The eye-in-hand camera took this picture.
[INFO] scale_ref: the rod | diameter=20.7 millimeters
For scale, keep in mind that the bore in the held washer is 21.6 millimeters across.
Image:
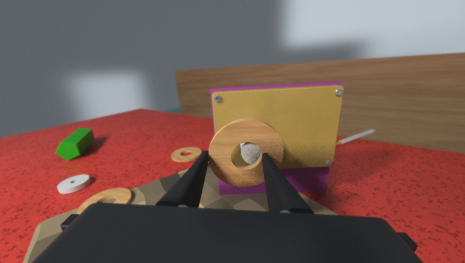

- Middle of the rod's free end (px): (255, 152)
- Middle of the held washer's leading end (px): (245, 153)
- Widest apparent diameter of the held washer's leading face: 74 px
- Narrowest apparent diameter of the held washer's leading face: 64 px
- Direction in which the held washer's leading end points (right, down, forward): [-0.08, -0.39, 0.92]
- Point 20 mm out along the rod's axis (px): (258, 165)
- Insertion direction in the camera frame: [0.02, -0.34, 0.94]
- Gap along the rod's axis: 4.4 mm
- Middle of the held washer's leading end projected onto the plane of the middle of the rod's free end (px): (245, 150)
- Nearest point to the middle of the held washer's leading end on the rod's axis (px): (255, 154)
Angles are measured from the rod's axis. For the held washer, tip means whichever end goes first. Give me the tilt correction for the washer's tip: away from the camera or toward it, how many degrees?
Away from the camera, 5°
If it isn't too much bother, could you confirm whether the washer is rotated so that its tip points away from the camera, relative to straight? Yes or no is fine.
No
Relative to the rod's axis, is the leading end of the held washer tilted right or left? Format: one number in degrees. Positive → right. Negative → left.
-5
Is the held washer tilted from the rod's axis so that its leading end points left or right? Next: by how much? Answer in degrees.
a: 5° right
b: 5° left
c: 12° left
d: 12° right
b
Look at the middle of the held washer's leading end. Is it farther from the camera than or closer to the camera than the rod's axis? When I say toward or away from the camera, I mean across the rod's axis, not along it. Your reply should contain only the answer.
Closer
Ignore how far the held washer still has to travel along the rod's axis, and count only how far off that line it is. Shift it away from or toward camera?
Away
